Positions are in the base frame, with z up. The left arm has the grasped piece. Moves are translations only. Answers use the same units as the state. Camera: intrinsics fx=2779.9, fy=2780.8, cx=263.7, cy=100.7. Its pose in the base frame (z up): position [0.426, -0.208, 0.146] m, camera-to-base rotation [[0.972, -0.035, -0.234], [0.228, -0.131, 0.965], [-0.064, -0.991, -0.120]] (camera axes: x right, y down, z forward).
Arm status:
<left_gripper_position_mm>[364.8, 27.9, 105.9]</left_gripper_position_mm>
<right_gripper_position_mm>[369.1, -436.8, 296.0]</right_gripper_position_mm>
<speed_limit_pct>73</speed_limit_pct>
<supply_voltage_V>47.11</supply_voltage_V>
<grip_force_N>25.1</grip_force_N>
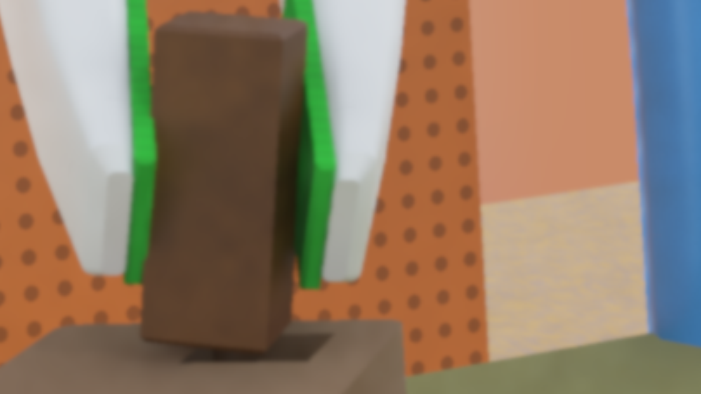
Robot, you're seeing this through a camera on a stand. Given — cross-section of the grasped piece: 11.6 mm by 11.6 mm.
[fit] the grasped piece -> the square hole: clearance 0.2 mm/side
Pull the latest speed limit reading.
73%
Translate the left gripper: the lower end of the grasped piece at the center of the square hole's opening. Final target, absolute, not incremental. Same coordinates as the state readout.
[368.4, 29.0, 104.4]
